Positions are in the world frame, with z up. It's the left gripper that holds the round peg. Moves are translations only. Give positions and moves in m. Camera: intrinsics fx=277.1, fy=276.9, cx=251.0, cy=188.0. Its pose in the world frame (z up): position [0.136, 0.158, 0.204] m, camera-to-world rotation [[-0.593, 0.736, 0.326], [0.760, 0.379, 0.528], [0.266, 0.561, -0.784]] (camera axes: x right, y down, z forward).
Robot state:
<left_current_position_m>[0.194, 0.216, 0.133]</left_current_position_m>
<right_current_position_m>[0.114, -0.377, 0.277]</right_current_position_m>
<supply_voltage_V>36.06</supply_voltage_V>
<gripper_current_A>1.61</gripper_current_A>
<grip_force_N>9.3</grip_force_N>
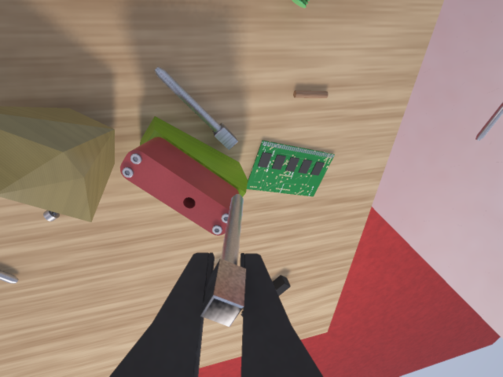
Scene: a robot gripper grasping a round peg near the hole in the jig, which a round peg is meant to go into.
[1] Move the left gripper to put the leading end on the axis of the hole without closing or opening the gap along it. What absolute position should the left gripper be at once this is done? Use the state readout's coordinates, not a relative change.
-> [0.216, 0.198, 0.126]
